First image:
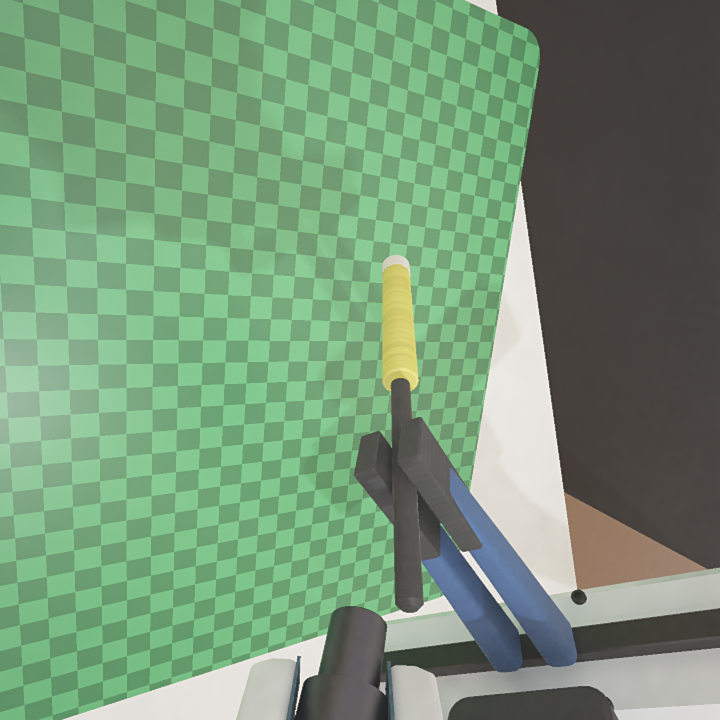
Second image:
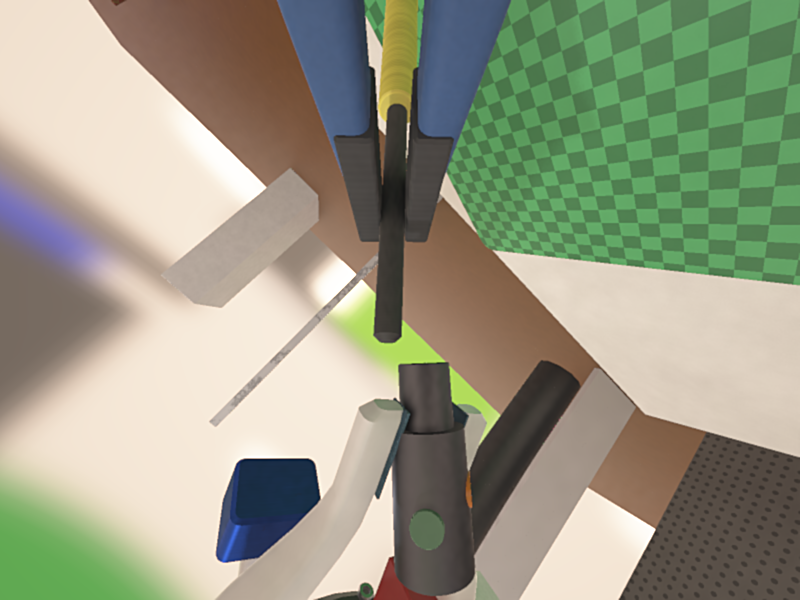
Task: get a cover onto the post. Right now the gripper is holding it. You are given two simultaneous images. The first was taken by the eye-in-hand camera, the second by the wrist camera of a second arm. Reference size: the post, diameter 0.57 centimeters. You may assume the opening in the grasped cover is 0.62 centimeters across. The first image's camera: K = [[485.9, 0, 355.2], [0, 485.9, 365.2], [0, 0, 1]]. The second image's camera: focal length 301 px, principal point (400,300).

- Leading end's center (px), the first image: (359,620)
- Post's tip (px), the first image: (409,609)
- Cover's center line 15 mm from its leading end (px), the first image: (343,711)
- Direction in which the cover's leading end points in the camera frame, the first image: [0.18, -0.58, 0.80]
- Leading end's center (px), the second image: (423,362)
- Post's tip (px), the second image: (387,341)
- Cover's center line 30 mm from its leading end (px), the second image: (432,522)
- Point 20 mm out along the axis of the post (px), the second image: (382,455)
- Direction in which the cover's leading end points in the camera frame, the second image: [-0.04, -0.98, 0.20]
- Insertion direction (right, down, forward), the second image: [0.03, -0.93, 0.36]
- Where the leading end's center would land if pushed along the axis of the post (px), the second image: (423,349)
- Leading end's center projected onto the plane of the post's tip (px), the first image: (359,604)
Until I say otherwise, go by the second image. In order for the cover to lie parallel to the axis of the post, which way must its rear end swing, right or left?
Left
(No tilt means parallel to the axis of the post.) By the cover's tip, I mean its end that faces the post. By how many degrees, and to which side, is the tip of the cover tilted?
4° to the left
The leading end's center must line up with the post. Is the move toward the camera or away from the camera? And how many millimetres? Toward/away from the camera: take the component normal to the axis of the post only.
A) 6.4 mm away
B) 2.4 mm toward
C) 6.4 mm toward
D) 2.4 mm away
C
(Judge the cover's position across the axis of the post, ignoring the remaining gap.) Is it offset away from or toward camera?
Away
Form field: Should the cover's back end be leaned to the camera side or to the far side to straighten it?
The back end should be leaned 9° to the camera side.
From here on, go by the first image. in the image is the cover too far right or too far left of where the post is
too far left
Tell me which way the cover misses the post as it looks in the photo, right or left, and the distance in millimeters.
Left, 9.7 millimeters
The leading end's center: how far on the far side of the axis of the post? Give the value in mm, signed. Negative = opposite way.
-1.5
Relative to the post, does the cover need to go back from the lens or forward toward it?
Back from the lens, 1.5 mm.
